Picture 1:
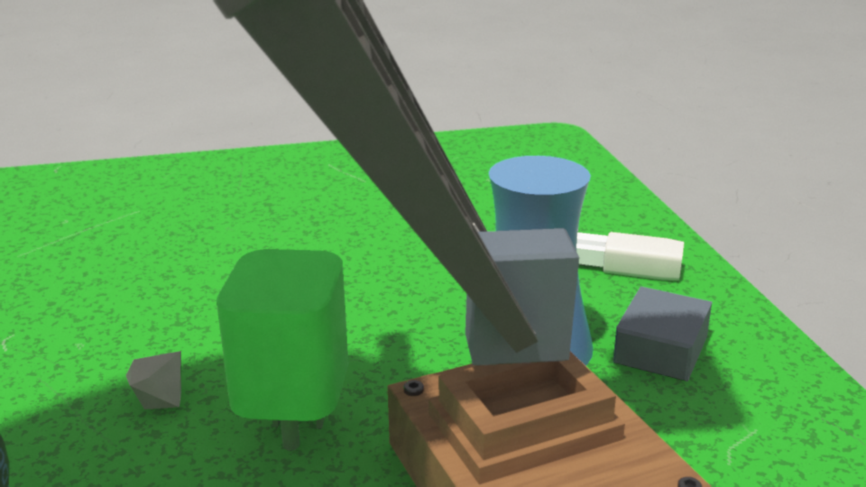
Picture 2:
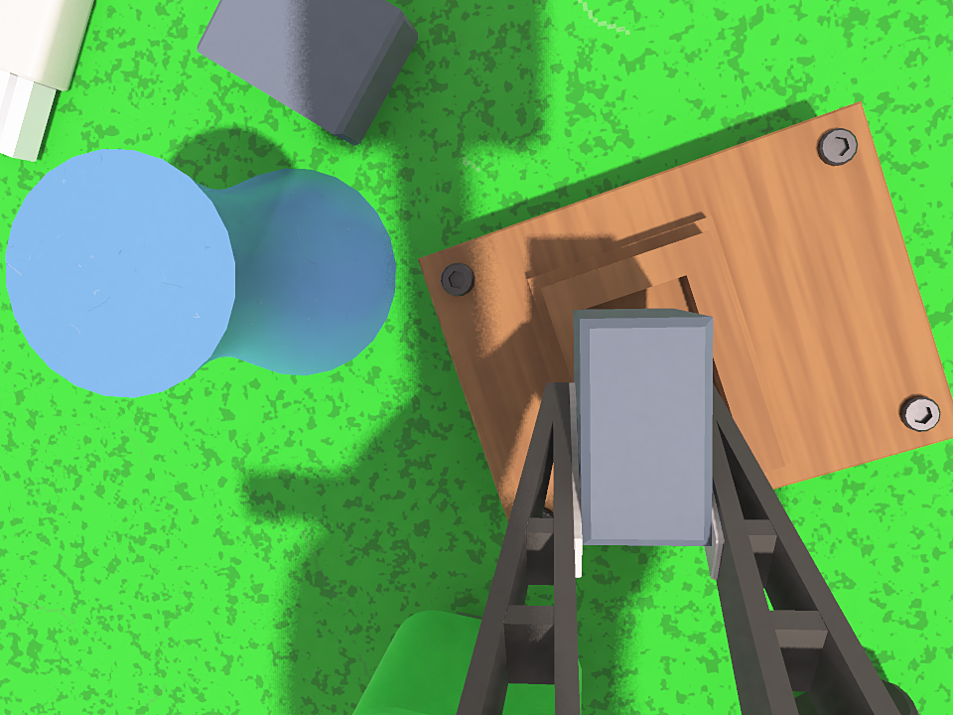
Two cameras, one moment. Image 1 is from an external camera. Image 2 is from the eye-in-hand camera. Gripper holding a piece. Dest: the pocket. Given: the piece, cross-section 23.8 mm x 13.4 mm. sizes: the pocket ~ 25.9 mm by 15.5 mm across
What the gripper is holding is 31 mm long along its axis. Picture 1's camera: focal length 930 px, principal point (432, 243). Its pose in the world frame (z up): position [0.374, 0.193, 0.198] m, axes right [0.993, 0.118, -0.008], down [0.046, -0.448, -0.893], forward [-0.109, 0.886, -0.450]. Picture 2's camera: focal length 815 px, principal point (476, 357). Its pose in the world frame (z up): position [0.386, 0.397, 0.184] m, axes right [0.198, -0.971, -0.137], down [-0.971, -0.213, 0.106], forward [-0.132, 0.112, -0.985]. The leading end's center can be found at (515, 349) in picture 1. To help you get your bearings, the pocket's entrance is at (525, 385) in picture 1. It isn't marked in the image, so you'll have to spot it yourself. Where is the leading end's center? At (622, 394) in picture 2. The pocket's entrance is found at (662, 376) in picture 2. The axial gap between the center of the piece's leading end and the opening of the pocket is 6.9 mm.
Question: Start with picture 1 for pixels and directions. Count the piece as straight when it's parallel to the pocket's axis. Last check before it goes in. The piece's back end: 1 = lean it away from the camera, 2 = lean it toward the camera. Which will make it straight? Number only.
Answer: 1
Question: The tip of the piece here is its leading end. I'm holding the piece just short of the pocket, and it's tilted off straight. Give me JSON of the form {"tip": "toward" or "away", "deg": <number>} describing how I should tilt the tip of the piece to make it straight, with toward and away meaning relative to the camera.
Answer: {"tip": "toward", "deg": 2}
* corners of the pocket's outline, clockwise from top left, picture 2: (583, 309), (686, 275), (741, 443), (638, 474)
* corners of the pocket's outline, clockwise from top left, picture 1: (465, 381), (555, 357), (587, 389), (493, 416)
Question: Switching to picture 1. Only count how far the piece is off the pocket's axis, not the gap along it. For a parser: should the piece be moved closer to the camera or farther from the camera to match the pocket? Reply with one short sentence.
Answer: It should be moved closer to the camera.
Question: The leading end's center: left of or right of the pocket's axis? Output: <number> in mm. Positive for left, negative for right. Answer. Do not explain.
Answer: 3
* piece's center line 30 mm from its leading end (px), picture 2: (646, 433)
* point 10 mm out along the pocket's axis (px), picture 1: (527, 351)
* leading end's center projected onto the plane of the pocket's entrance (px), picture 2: (620, 387)
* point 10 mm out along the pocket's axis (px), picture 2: (668, 385)
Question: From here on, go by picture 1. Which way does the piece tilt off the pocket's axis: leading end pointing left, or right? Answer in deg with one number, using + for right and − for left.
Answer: -1
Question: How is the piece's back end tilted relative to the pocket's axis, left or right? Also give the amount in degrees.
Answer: right, 1°
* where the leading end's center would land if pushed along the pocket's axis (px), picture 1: (514, 372)
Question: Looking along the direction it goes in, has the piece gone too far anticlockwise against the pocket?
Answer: No
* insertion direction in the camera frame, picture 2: [0.14, -0.11, 0.98]
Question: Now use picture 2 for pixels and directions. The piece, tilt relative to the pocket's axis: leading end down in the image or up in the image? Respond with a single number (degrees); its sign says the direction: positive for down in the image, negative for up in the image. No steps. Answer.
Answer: 1
